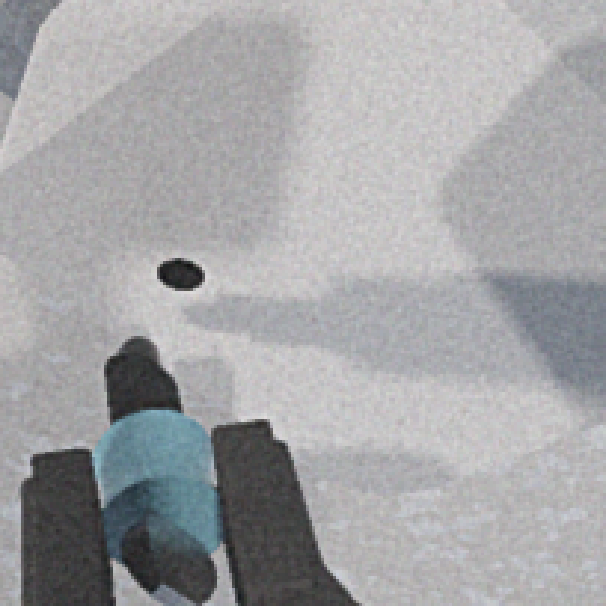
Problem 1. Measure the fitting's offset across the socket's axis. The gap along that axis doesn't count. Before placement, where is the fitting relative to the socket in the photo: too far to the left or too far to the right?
It's too far to the left.
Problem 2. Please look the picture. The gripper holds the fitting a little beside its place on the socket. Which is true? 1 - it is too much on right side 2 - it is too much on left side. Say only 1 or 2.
2
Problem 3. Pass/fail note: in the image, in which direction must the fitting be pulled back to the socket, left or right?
Right
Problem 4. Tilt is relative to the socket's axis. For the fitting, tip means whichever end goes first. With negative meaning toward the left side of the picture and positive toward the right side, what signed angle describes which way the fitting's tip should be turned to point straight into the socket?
+11°
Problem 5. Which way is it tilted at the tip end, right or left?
left
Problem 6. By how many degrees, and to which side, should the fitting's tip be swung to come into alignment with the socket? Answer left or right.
11 degrees, right
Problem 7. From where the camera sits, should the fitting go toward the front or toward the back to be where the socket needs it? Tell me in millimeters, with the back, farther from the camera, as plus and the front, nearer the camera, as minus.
-6.3 mm
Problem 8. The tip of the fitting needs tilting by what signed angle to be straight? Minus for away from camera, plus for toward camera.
+17°
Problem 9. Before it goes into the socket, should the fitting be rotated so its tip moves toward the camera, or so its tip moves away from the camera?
It should be rotated so its tip moves toward the camera.
